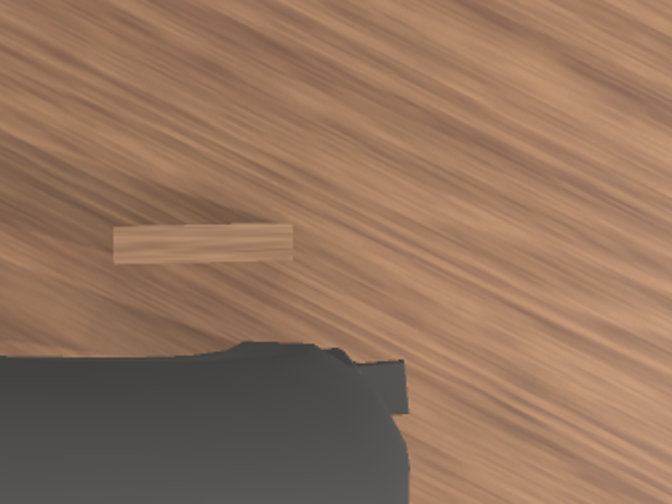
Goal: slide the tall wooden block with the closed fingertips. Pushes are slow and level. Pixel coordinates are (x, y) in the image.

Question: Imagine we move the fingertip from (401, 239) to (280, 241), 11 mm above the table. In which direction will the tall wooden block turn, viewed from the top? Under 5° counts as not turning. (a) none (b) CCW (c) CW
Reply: a
